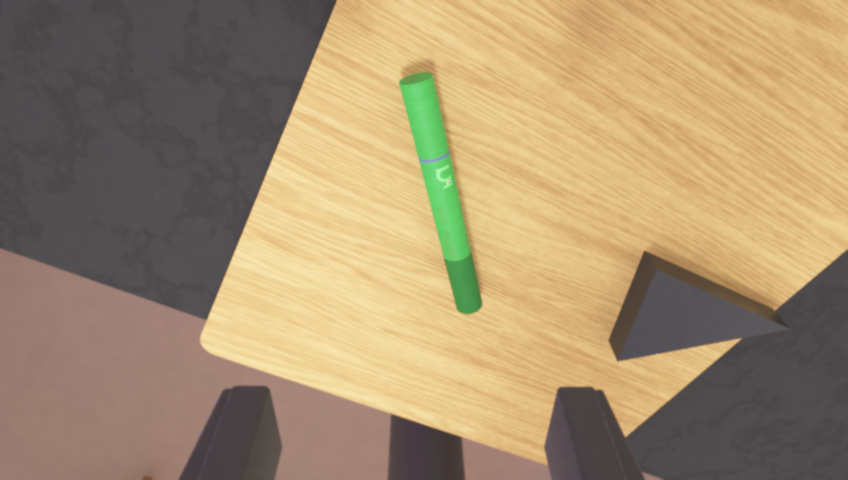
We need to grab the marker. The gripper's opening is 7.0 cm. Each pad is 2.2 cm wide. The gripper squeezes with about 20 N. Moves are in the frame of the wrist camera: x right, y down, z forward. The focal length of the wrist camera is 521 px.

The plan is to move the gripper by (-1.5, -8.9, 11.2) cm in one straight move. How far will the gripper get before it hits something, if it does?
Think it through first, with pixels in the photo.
Path of the gripper's tip: (413, 418) to (385, 147)
Height above the table: 16.3 cm to 2.0 cm
Nothing is in the way.
Answer: All the way

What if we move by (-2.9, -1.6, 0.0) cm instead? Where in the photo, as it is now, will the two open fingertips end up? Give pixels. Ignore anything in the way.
(161, 356) and (435, 357)

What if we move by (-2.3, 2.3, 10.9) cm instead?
(292, 386) and (443, 387)

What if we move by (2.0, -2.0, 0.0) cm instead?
(354, 340) and (626, 340)

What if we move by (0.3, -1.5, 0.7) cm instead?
(293, 352) and (553, 352)

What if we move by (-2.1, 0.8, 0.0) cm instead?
(194, 449) and (467, 449)

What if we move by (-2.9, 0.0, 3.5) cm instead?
(218, 381) and (434, 381)
